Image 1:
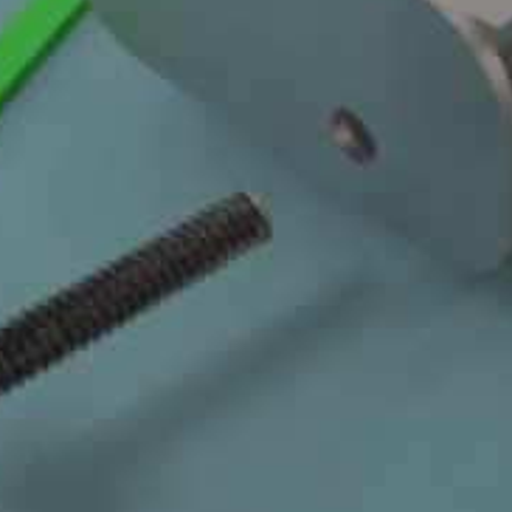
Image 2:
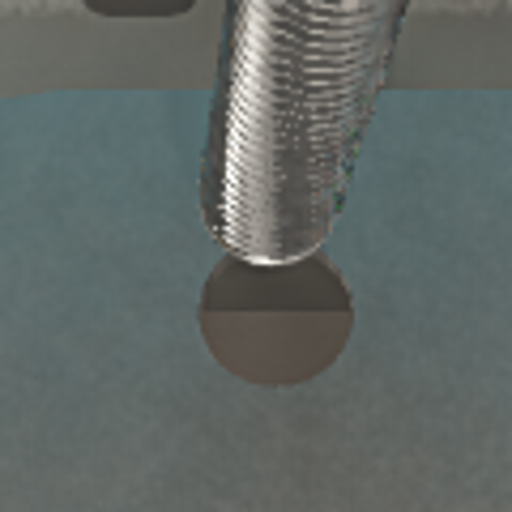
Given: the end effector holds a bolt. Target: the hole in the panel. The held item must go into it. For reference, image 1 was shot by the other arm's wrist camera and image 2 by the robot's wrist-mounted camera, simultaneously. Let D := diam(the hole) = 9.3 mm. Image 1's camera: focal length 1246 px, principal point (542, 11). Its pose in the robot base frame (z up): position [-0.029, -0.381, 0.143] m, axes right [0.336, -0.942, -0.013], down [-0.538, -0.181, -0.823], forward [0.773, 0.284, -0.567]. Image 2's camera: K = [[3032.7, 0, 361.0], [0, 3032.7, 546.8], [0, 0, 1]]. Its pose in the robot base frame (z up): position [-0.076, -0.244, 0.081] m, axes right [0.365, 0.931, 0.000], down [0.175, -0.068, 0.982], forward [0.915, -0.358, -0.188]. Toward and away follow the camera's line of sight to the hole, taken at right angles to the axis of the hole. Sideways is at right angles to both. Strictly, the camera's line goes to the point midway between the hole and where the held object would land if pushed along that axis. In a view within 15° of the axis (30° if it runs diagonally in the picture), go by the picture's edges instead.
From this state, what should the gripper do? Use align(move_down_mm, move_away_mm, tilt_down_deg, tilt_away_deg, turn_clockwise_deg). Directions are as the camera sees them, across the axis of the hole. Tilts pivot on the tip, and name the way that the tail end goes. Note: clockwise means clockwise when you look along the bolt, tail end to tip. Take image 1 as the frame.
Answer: align(-1.2, -1.3, 4, -4, 0)
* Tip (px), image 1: (257, 213)
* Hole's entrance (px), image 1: (354, 137)
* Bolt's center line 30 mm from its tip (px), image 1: (33, 341)
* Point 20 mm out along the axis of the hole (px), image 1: (234, 217)
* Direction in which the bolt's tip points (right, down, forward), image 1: [0.73, -0.40, 0.55]
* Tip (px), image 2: (269, 198)
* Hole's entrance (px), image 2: (276, 311)
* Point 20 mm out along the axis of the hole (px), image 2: (265, 212)
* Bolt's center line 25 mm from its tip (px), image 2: (309, 32)
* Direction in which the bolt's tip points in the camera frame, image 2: [-0.10, 0.19, 0.98]
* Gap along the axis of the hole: 16.7 mm
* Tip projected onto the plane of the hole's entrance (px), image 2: (277, 283)
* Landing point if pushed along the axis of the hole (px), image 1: (355, 147)
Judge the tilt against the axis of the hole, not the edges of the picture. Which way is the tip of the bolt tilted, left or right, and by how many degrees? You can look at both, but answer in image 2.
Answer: Left, 6 degrees
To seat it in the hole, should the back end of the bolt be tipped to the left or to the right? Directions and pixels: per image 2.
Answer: left
